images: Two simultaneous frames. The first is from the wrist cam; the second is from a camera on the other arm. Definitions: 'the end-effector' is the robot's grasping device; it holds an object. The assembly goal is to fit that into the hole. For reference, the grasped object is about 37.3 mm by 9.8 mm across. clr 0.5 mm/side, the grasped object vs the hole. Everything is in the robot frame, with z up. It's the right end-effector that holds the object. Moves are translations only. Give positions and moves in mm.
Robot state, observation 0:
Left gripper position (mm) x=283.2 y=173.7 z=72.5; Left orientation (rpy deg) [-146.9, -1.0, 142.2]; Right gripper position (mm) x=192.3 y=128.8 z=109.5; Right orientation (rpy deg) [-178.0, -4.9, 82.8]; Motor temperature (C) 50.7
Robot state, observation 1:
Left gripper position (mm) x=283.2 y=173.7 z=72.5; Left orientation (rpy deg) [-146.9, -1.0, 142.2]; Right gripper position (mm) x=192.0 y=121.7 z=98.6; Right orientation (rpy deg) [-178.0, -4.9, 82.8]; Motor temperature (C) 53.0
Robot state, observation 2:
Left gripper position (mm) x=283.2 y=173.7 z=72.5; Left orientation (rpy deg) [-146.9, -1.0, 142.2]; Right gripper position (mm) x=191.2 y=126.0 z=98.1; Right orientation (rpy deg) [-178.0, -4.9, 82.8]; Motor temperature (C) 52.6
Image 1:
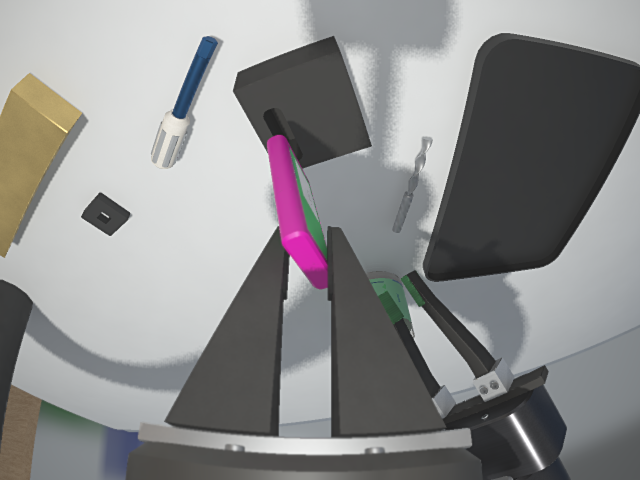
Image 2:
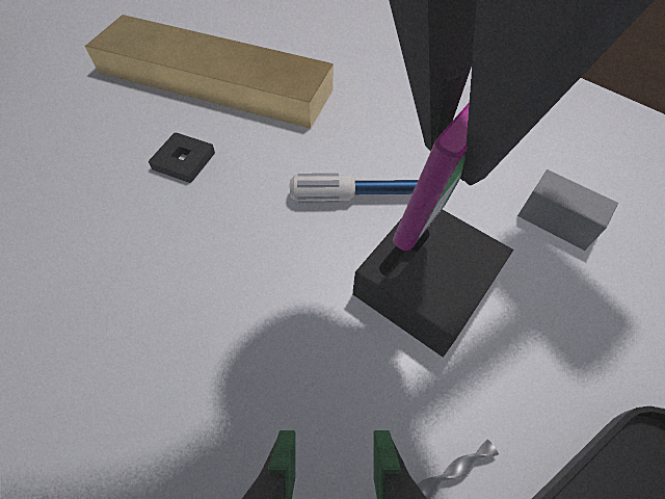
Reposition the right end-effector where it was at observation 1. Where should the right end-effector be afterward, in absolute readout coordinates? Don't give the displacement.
x=192.0 y=121.7 z=98.6
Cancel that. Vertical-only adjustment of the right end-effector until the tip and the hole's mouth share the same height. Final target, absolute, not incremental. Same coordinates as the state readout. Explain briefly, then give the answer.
Now at x=191.2 y=126.0 z=98.1
Move by x=0.0 y=0.0 z=-27.0
x: 191.2 + 0.0 = 191.2
y: 126.0 + 0.0 = 126.0
z: 98.1 - 27.0 = 71.1
Answer: x=191.2 y=126.0 z=71.1
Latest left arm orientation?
[-146.9, -1.0, 142.2]
